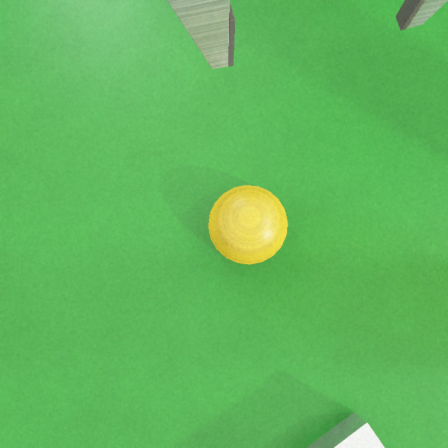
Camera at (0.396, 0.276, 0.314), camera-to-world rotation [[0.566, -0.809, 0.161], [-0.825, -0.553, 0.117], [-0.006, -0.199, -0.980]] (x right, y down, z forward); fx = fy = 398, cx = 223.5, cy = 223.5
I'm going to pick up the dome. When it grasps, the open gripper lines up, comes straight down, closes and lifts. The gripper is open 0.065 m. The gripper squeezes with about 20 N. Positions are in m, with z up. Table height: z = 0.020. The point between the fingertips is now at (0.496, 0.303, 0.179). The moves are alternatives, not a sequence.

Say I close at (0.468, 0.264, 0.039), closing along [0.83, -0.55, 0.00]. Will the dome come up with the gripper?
No.

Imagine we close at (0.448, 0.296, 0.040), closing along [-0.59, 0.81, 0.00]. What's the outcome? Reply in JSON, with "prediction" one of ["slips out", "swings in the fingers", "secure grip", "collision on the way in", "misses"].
{"prediction": "slips out"}
